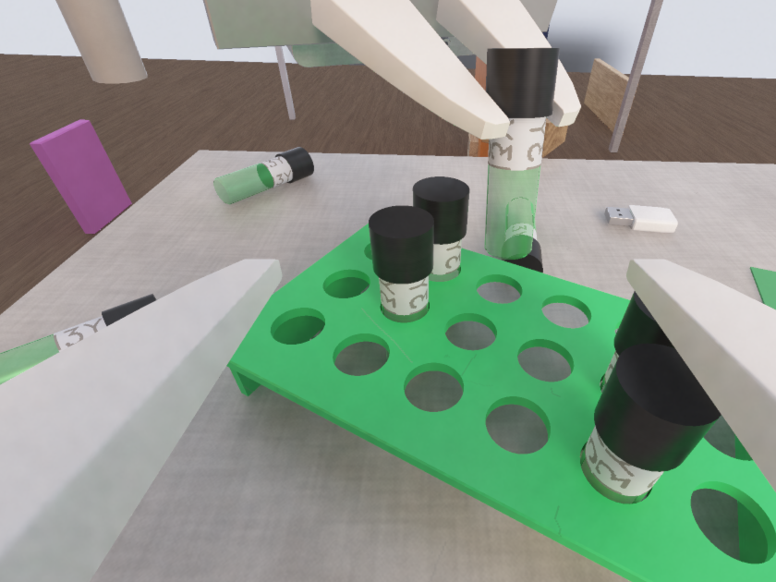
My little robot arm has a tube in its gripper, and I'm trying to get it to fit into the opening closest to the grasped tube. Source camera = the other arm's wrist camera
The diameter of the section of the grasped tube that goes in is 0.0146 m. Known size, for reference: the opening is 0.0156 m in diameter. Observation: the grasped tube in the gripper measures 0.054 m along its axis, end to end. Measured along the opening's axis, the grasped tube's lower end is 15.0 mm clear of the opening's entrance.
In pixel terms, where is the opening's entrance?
x=499, y=288
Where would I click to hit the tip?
x=507, y=250
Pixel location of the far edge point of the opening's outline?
x=501, y=274
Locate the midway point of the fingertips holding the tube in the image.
x=535, y=124
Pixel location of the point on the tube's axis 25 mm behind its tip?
x=513, y=169
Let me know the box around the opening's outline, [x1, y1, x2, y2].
[476, 274, 522, 303]
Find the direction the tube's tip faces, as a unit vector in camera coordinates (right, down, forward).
[0.01, 0.86, 0.52]
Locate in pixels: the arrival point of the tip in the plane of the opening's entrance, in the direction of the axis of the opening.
x=501, y=287
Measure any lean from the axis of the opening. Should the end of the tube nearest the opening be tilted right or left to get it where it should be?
left
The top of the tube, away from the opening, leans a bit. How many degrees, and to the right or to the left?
4° to the left
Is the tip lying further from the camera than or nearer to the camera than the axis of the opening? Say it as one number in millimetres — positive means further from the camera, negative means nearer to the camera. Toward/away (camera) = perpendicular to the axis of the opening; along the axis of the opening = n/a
0.8
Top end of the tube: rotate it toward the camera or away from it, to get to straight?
Toward
